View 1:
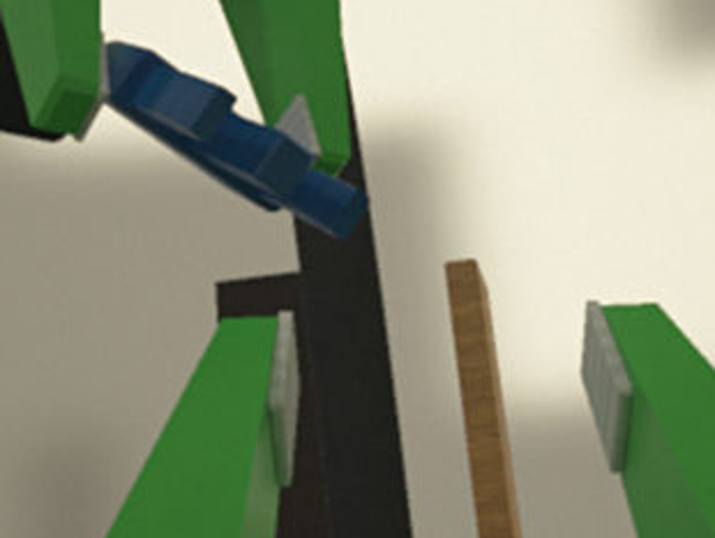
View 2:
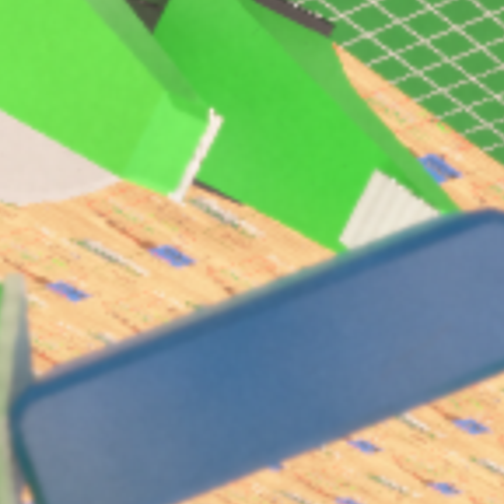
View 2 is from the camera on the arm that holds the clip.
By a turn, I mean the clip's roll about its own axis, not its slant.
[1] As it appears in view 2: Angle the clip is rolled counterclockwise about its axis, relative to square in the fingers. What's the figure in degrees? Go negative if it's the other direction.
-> 18.9
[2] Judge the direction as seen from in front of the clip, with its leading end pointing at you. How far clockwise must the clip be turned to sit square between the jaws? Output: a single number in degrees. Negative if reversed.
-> -18.9
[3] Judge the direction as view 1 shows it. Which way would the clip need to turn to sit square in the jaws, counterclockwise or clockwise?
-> counterclockwise
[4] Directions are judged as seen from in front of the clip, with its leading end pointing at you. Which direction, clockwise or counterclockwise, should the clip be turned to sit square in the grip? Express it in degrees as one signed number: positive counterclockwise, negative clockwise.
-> 18.9
